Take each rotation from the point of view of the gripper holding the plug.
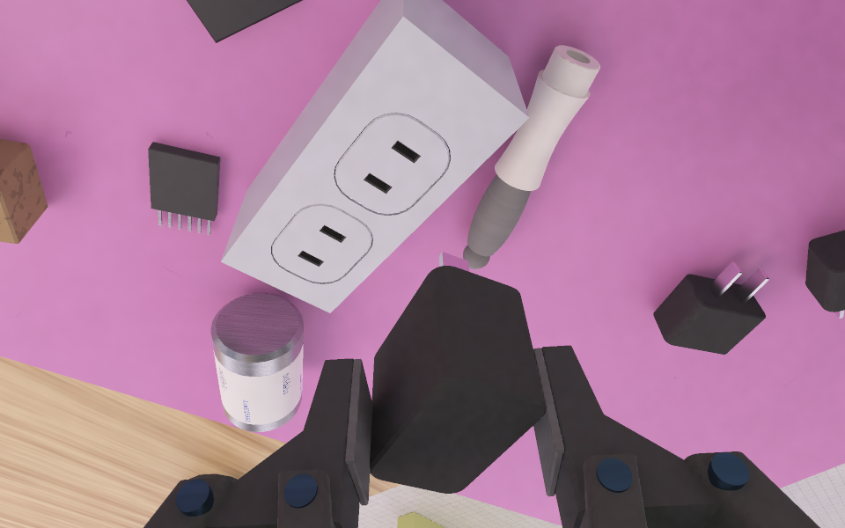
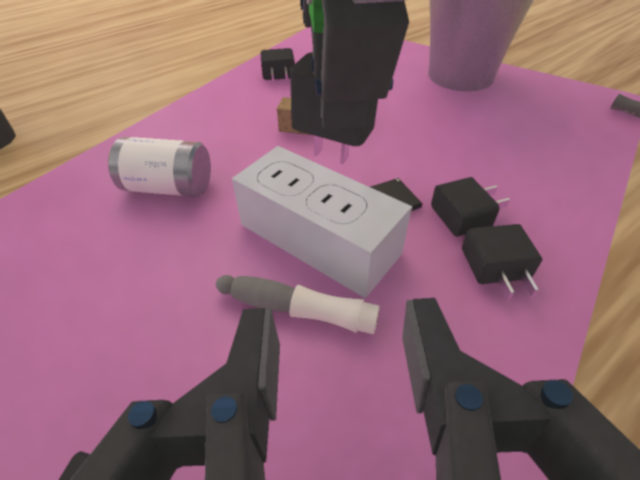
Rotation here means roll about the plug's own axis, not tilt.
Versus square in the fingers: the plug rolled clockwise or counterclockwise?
Clockwise
